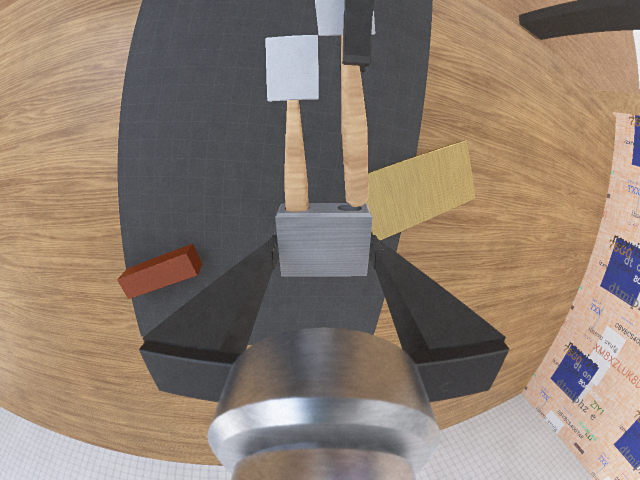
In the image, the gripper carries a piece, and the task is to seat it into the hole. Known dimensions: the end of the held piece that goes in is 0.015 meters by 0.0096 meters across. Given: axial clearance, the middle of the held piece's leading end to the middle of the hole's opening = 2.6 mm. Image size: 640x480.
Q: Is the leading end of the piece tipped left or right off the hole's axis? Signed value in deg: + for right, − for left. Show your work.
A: Leading end at (357, 204)
50 mm back along its center line: (354, 130)
If it were straight, that would be at (360, 127)
The difference has a component of 5.5 px left
At about 1.72 px/mm, that's 5.5 / 1.72 = 3.2 mm
Its rear end leans asin(3.2 / 50) = 4° that way, so its leading end points right
Answer: +4

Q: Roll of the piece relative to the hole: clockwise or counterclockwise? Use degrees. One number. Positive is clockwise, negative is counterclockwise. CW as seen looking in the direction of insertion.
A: -17

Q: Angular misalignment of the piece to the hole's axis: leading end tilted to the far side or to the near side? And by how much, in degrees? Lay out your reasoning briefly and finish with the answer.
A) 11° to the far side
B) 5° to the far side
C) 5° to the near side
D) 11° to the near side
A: If it were straight, the piece would be seen about 69° from end-on
It's seen about 58° from end-on
Its rear end leans 69 - 58 = 11° to the near side, so its leading end points to the far side
Answer: A

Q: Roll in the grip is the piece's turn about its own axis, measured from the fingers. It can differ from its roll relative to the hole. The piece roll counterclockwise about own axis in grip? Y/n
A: yes
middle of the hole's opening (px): (349, 207)
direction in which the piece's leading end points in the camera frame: [0.10, 0.77, 0.63]
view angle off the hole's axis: 68°
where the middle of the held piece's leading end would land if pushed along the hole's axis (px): (357, 207)
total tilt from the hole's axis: 12°
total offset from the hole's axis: 4.8 mm
